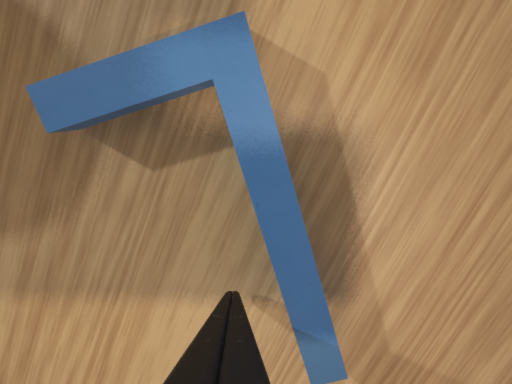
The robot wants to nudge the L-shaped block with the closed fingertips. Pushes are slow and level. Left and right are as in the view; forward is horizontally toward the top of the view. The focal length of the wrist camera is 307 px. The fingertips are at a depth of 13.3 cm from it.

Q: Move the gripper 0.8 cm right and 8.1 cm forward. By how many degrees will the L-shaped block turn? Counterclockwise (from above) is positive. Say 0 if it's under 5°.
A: 0
